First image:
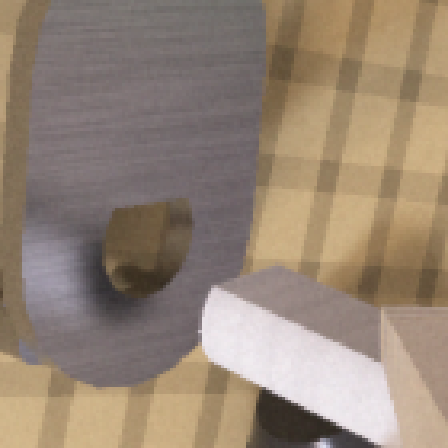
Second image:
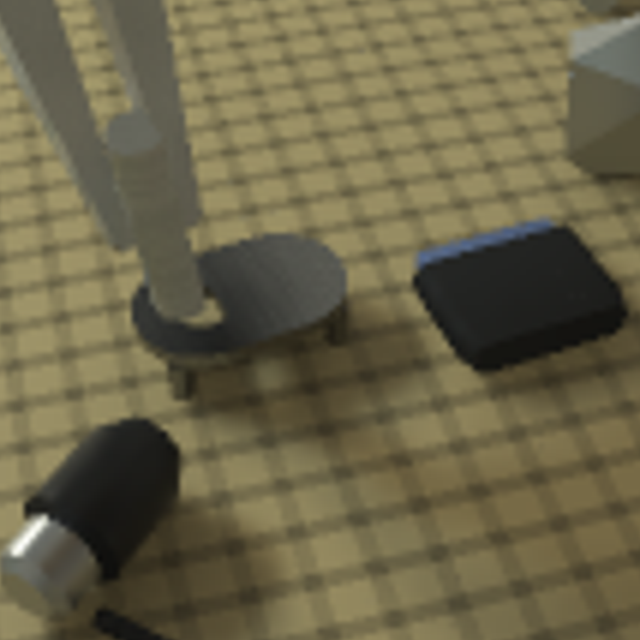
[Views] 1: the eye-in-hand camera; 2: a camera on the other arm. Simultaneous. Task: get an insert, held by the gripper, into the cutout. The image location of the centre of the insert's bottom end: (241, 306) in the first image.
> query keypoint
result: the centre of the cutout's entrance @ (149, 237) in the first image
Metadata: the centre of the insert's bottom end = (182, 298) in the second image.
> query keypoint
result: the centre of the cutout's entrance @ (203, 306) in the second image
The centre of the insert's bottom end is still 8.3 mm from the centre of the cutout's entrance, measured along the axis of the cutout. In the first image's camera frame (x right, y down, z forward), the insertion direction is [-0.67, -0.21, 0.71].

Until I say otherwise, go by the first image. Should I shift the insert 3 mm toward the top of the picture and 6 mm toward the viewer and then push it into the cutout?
No. Swing the insert's rear end 5 deg toward the top of the picture and 7 deg toward the viewer, pivoting on its tip. Roll it 4 deg clockwise, as seen from its rear end. Then make that move, and push it straight in.
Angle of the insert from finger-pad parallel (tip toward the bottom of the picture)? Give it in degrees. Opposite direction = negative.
-7
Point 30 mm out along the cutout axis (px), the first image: (397, 318)
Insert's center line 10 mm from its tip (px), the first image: (325, 346)
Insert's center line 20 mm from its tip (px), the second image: (162, 229)
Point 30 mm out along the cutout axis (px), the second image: (189, 191)
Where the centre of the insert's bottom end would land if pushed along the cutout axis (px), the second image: (186, 328)
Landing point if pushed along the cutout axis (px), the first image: (179, 285)
